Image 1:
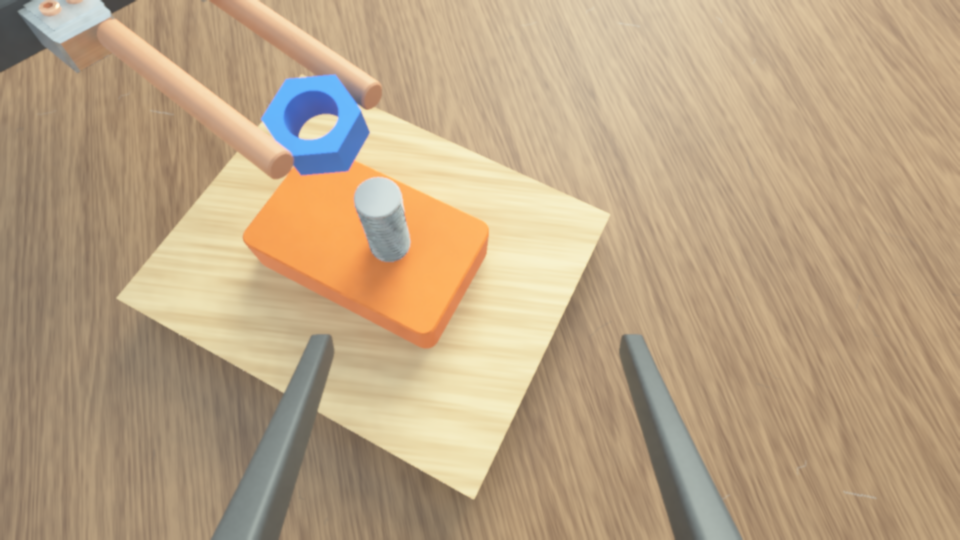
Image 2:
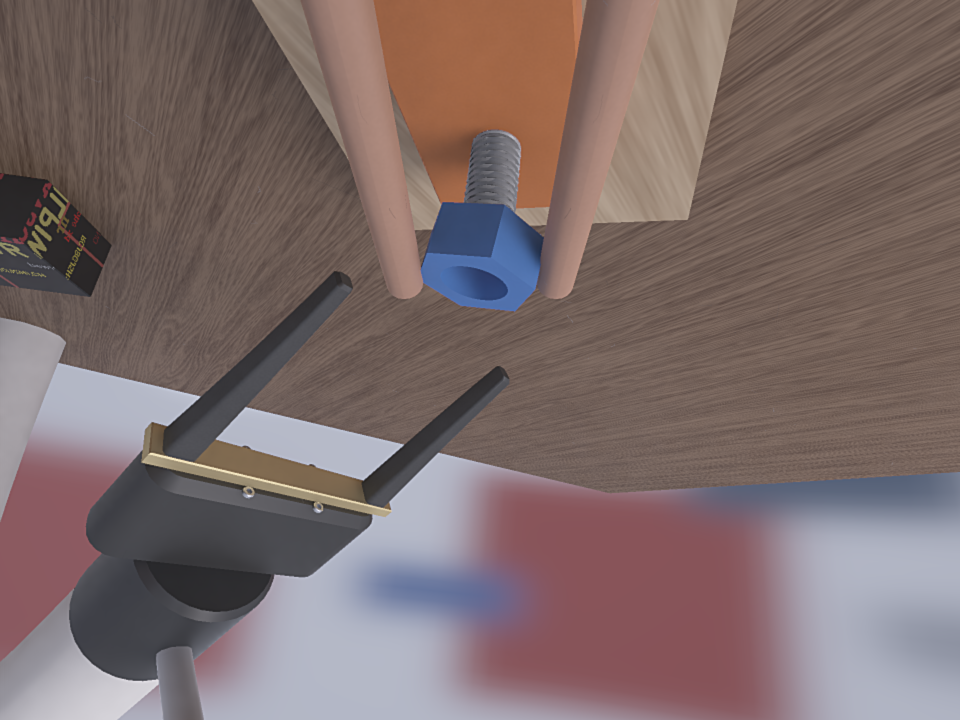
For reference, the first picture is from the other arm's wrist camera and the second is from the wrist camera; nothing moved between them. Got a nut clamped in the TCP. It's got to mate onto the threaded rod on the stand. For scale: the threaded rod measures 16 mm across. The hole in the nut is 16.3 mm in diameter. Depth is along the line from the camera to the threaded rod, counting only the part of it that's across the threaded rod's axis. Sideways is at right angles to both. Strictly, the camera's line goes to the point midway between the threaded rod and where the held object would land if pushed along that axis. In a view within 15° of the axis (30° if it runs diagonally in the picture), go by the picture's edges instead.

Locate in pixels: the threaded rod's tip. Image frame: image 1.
(377,196)
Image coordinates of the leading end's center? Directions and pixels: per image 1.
(324,137)
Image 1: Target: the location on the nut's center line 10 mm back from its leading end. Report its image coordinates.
(314,120)
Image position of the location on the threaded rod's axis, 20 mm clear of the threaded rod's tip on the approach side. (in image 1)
(367,162)
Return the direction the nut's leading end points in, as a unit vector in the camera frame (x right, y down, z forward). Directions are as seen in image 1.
[0.02, 0.26, 0.97]
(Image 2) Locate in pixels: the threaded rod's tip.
(484,248)
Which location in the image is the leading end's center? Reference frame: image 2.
(487,234)
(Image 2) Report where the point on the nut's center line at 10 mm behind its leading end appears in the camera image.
(477,270)
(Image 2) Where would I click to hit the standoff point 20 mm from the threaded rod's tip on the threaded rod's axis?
(477,310)
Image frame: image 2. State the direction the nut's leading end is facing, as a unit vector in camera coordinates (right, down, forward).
[0.23, -0.92, 0.31]
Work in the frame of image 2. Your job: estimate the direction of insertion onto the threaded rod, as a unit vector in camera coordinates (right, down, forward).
[0.10, -0.93, 0.36]
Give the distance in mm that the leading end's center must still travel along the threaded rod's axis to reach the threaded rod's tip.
10.5 mm
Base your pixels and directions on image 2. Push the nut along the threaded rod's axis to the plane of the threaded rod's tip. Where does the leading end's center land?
(491,199)
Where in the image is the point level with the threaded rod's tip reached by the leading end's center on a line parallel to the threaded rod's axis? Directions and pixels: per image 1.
(331,156)
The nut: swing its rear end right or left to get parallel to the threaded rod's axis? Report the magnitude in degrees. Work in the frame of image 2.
7 degrees right
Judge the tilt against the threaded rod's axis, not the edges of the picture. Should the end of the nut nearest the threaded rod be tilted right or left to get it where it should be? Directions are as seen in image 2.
left
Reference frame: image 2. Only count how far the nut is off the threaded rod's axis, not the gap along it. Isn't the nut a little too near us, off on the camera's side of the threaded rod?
Yes
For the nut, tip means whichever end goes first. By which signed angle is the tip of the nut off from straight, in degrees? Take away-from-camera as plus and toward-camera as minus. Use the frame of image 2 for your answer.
-3°
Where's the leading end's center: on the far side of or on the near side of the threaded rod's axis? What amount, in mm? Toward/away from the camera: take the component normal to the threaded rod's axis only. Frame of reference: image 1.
20.1 mm to the far side
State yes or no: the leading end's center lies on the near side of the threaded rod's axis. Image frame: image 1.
no
